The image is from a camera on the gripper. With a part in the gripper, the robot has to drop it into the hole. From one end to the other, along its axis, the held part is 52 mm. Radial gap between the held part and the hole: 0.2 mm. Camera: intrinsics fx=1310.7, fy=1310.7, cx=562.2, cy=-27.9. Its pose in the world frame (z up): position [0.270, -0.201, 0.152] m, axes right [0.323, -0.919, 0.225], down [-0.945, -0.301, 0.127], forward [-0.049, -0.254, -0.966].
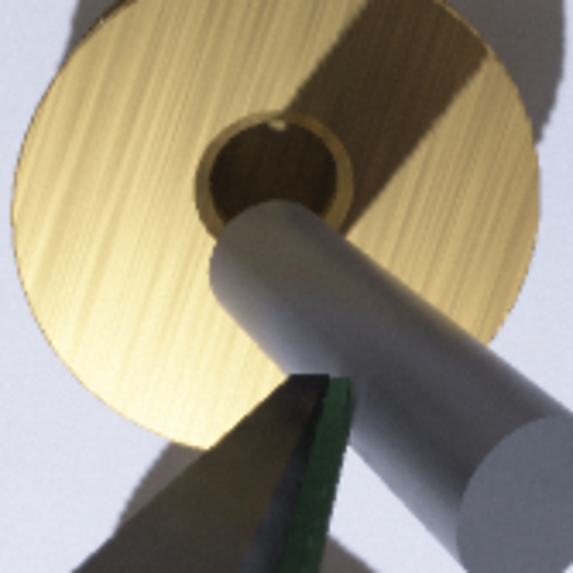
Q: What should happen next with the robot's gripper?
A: Tilt the part's back end 20° left and 3° closer to the camera, pivoting on its tip. Move the part 1 mm right and 7 mm closer to the camera. Then slide it straight in.
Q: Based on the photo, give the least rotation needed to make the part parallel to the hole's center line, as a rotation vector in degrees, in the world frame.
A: [-20, -5, 0]
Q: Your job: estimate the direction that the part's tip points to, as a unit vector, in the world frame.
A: [-0.08, 0.34, -0.94]
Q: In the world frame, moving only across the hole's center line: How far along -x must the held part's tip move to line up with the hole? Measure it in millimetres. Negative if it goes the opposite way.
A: -7
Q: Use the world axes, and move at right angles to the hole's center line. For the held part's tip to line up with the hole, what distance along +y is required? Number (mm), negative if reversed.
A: +2
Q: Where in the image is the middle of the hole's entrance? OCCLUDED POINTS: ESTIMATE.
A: [274, 186]
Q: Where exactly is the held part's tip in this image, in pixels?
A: [270, 261]
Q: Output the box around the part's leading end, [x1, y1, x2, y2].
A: [208, 200, 328, 322]
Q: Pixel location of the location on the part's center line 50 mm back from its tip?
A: [526, 494]
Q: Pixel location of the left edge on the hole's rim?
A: [208, 191]
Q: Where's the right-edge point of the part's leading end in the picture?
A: [328, 248]
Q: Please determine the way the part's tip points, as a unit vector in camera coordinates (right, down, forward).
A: [-0.55, -0.15, 0.82]
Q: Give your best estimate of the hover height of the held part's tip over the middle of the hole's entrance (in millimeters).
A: 4 mm
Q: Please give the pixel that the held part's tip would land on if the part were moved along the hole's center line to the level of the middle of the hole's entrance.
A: [269, 250]
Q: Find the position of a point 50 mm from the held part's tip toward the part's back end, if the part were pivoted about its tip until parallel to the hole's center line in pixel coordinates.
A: [277, 521]
